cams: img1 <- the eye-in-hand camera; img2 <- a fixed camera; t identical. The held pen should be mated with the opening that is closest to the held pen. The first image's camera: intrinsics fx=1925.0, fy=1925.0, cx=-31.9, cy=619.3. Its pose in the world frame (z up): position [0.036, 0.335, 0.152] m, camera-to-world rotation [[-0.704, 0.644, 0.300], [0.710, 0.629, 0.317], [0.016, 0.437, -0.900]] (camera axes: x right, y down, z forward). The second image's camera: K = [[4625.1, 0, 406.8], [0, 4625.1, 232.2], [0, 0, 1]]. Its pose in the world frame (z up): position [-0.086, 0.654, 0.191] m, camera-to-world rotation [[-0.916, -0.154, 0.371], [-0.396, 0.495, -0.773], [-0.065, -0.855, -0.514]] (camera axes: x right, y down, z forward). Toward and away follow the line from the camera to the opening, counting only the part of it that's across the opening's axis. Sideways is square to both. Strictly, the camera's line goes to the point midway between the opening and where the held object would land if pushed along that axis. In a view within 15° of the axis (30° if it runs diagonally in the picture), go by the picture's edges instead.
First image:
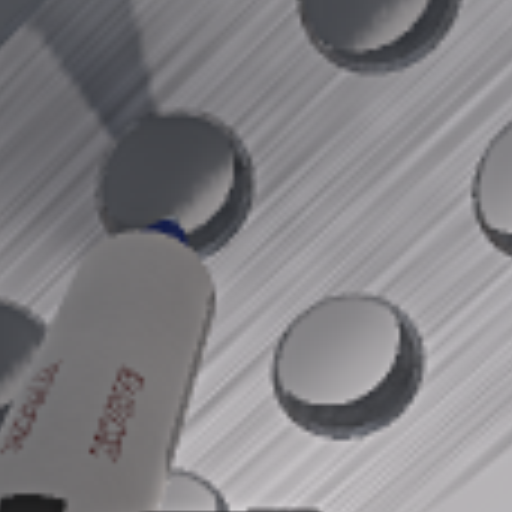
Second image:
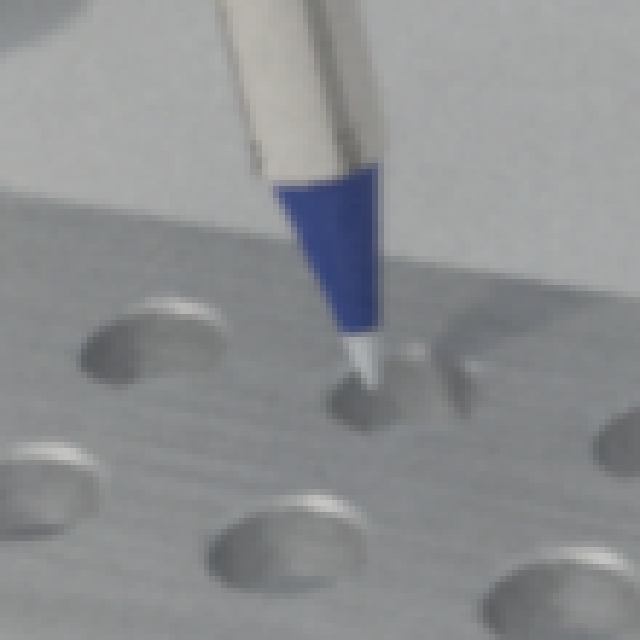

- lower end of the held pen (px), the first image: [172, 221]
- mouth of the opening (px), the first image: [174, 188]
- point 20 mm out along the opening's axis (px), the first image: [205, 251]
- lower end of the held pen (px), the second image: [373, 384]
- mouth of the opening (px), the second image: [405, 389]
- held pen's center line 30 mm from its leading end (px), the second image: [294, 31]
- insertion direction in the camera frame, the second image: [0.06, 0.86, 0.51]
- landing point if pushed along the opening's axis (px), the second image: [374, 396]
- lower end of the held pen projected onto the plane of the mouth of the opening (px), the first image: [171, 217]
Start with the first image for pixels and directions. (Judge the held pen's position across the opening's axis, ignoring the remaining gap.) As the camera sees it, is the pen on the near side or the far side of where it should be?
the far side
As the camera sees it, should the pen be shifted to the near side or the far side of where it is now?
the near side
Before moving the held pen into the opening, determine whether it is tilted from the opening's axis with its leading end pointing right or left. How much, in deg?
right, 13°
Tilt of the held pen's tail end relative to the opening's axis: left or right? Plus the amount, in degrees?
left, 13°
